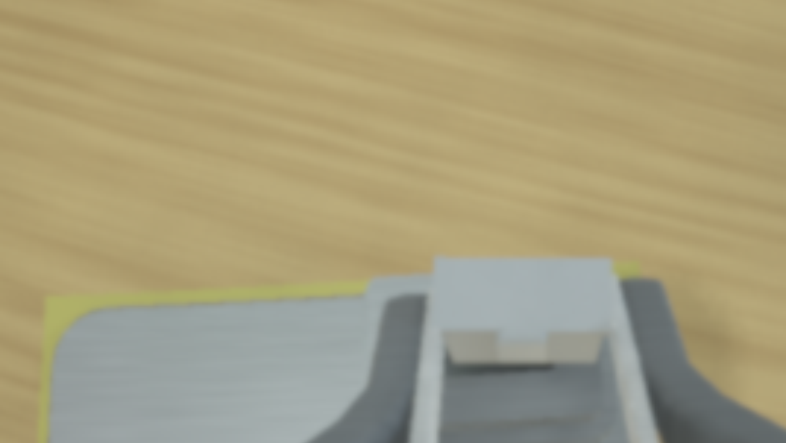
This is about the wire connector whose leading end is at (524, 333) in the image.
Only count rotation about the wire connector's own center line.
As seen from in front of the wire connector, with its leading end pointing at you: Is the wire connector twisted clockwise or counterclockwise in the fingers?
counterclockwise

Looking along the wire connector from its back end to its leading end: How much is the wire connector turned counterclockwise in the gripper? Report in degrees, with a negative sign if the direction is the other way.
-4
